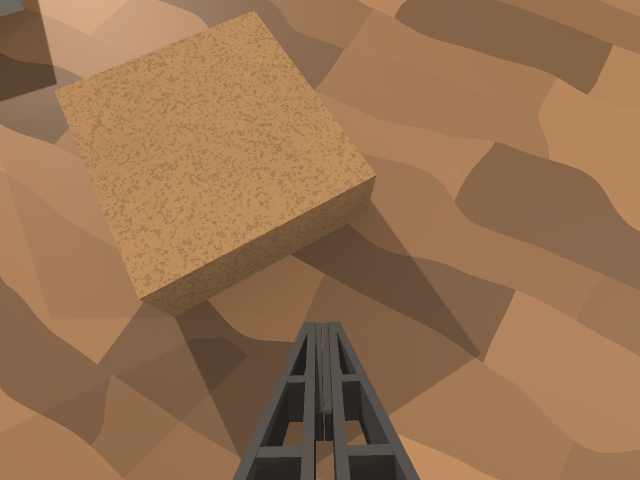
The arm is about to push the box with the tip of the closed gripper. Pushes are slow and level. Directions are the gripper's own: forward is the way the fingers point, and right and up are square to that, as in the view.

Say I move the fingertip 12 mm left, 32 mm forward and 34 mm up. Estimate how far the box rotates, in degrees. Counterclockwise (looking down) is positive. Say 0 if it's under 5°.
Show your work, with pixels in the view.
The push goes from (322, 333) to (284, 192).
In the view, it goes mostly up.
The center of mass is at (216, 154). Projected to the push's height, it's at (209, 137).
The push's line passes right of the center of mass.
Pushing up, right of the center of mass, turns it counterclockwise.
Answer: 7
